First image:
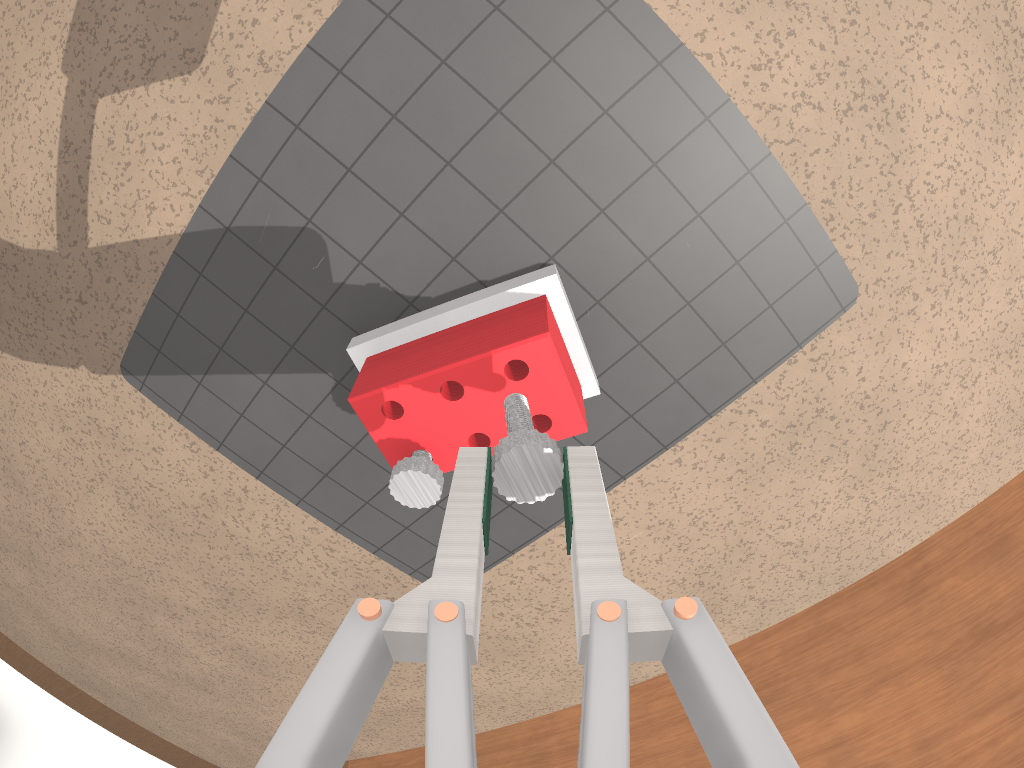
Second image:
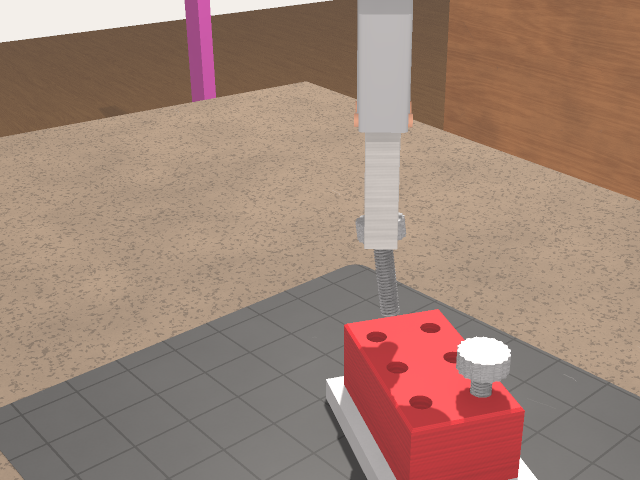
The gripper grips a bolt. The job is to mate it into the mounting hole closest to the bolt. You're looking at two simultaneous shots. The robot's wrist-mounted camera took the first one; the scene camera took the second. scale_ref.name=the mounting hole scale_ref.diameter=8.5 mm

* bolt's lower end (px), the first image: (515, 403)
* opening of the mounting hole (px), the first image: (516, 370)
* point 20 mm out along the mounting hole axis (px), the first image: (515, 404)
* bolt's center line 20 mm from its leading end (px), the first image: (521, 435)
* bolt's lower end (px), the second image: (390, 312)
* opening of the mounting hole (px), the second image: (376, 336)
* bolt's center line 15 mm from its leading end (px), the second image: (386, 278)
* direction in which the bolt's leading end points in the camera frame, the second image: [0.13, 0.94, 0.31]
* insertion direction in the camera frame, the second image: [0.01, 0.91, 0.41]
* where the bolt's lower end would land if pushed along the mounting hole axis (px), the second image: (389, 337)
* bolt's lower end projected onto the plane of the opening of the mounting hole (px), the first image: (516, 383)

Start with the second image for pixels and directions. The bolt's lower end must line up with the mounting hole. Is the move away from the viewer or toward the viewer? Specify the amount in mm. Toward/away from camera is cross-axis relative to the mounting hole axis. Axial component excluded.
0.1 mm away

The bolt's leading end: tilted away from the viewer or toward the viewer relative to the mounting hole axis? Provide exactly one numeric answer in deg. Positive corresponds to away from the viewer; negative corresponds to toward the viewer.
-6

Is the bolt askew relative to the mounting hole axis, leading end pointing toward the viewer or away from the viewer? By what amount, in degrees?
6° toward
